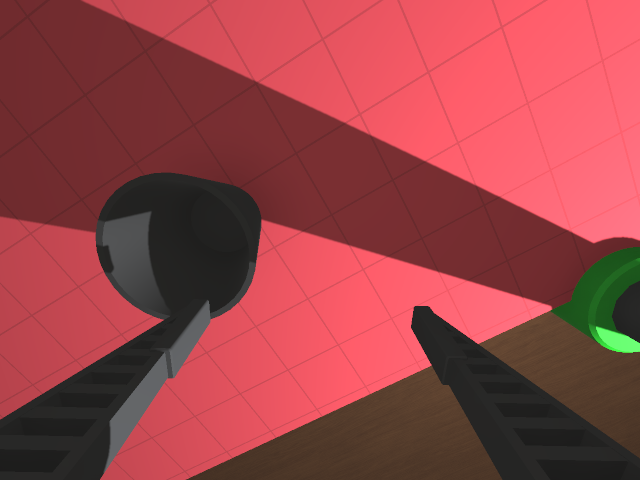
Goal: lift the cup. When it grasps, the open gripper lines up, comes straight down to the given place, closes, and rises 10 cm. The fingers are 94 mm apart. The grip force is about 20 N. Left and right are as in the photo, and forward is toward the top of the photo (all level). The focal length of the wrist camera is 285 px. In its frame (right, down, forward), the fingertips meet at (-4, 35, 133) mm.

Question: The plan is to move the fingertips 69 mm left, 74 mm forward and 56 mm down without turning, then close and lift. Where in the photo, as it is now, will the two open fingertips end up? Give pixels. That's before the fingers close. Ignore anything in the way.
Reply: (110, 146) and (274, 152)

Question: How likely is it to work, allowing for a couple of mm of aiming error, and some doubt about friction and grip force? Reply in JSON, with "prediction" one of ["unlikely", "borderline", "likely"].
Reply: {"prediction": "unlikely"}
